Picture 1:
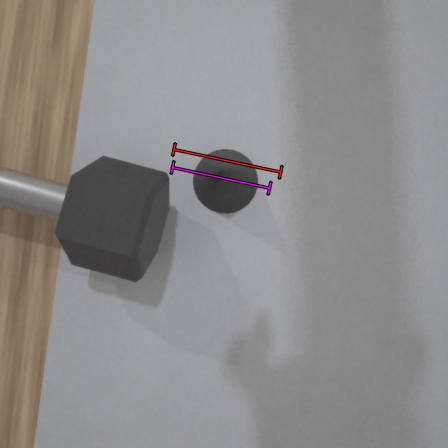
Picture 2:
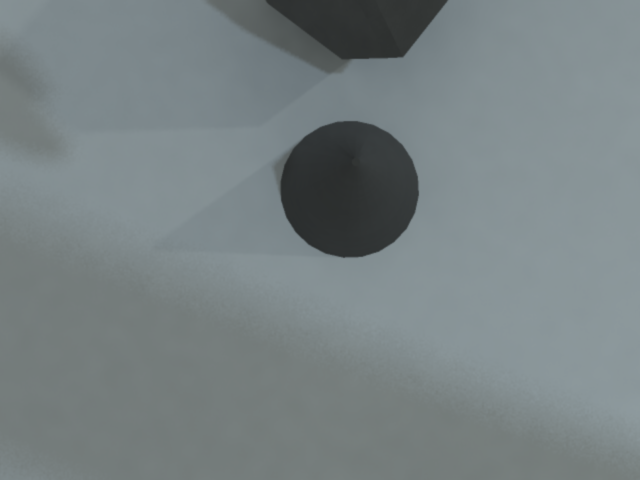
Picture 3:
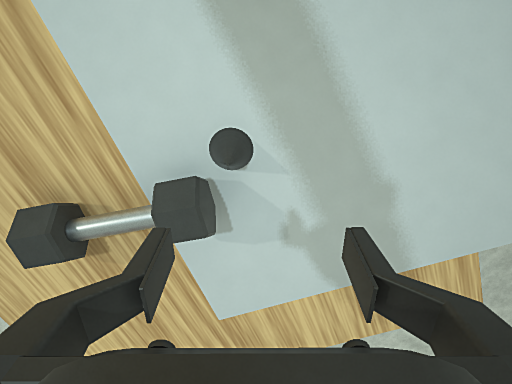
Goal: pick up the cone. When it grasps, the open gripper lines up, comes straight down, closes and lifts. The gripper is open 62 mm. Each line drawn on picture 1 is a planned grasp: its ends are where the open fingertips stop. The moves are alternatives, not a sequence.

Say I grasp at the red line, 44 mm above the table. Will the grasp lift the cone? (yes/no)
no

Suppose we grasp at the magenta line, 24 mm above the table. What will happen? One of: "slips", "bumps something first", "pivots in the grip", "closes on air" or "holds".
bumps something first
